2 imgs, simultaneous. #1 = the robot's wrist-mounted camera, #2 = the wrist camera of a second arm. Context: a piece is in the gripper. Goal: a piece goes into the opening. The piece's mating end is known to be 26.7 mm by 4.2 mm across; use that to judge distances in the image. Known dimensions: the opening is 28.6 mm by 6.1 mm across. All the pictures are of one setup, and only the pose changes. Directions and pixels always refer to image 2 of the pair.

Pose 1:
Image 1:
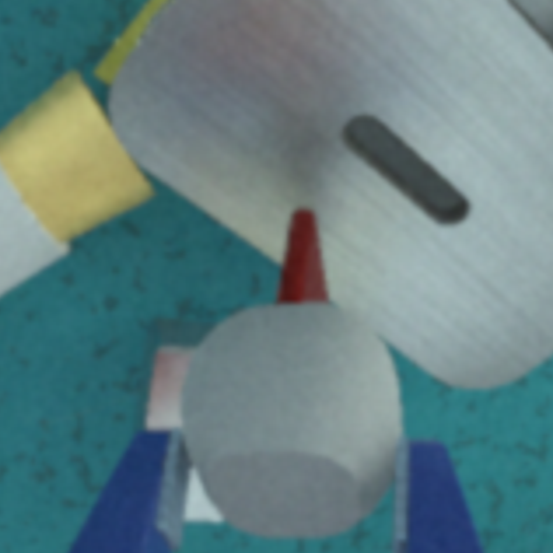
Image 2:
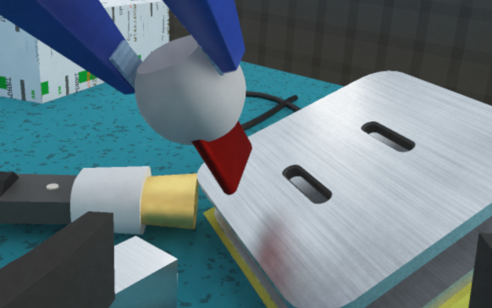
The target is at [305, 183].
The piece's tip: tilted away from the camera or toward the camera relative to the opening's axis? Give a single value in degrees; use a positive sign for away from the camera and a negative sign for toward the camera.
2
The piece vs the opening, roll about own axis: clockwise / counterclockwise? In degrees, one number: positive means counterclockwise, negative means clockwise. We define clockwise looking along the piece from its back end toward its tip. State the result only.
-40
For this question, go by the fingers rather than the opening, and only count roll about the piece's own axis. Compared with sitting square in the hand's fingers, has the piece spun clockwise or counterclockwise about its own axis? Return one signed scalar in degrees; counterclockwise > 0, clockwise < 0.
6

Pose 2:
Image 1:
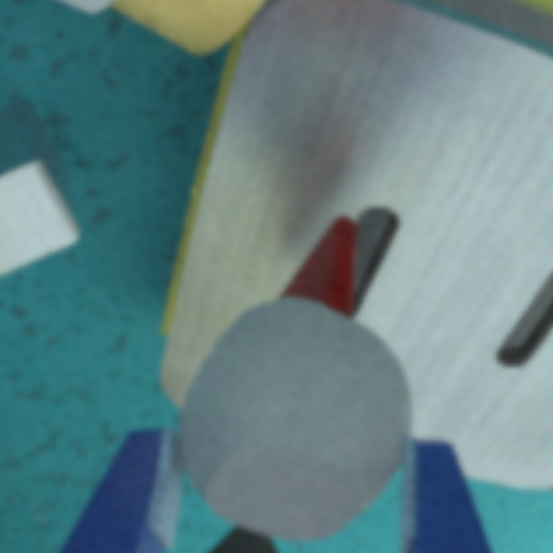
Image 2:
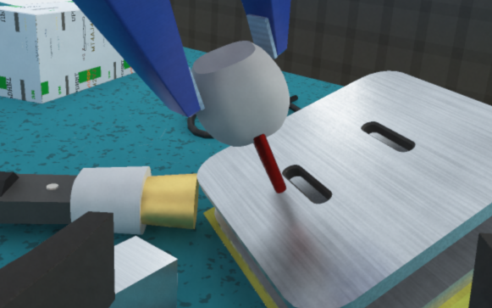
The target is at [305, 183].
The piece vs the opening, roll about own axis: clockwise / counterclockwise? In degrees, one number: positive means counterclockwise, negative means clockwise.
-12
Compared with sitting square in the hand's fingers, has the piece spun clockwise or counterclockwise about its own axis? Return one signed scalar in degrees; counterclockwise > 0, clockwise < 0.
-30

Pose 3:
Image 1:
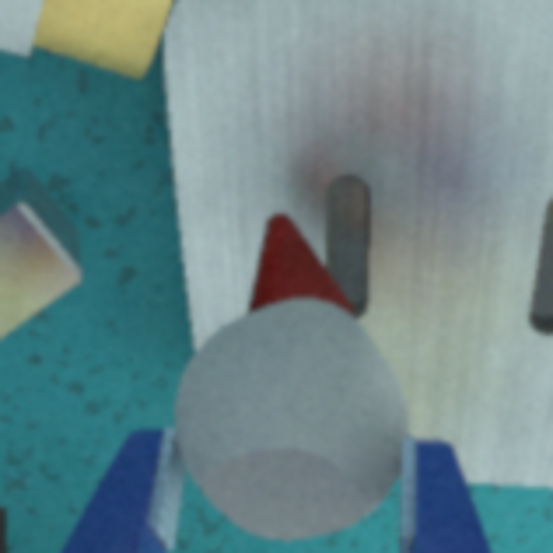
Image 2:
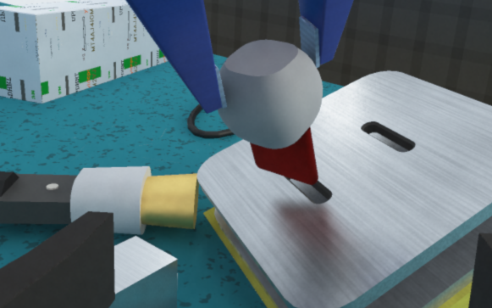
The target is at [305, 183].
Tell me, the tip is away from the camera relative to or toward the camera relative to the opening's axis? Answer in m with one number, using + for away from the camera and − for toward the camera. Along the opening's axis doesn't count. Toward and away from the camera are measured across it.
-0.0008
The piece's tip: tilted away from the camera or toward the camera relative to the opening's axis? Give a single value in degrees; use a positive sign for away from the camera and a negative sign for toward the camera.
9
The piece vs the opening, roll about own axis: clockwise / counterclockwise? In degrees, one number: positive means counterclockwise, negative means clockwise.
27
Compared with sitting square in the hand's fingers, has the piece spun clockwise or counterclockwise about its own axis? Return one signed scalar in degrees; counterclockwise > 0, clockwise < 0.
27

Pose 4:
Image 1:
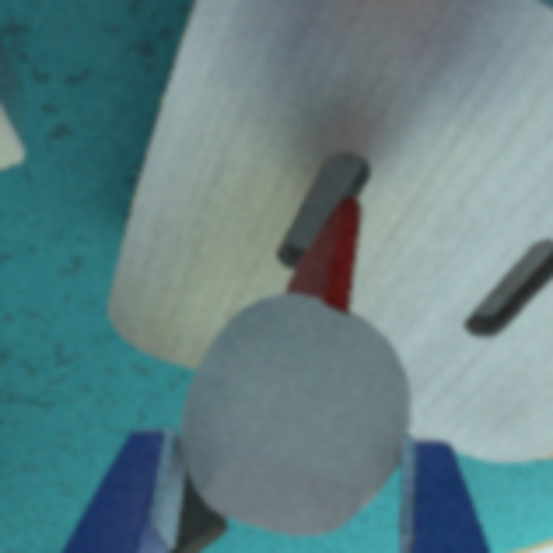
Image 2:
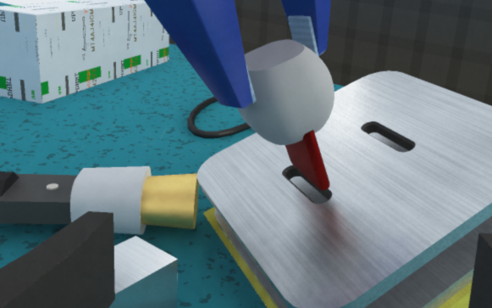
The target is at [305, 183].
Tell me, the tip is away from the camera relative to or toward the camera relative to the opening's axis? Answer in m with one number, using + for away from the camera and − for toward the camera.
-0.0016
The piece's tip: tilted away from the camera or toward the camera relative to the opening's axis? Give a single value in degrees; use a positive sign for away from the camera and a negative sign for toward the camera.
0
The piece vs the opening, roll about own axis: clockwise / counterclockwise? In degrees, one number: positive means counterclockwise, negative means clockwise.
-2
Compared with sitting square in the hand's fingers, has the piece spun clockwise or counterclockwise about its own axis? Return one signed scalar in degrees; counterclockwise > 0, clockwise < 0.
-25

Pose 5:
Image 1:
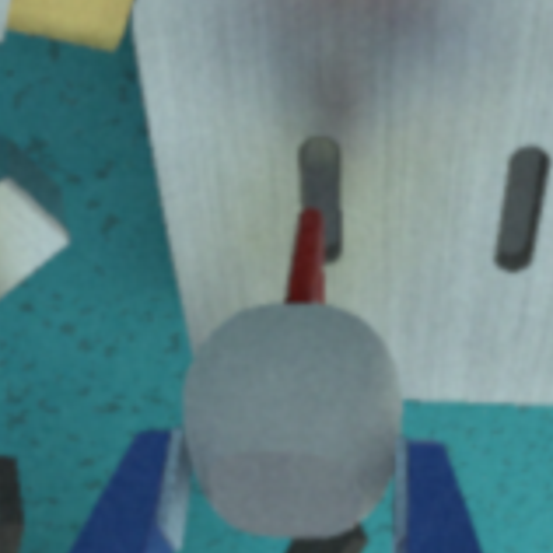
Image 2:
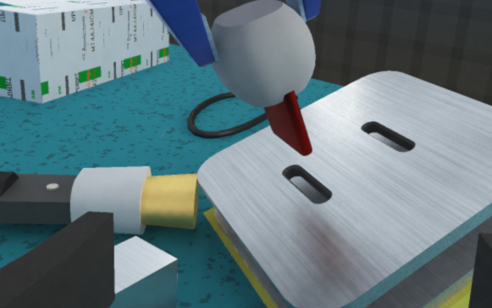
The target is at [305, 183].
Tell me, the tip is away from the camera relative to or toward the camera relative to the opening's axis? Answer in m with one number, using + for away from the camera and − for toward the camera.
0.0000
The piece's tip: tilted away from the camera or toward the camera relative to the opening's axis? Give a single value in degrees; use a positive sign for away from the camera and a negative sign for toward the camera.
0
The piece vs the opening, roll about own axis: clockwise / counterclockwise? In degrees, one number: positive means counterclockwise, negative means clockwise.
0
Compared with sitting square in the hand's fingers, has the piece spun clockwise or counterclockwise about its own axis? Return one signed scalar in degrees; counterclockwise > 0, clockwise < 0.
0
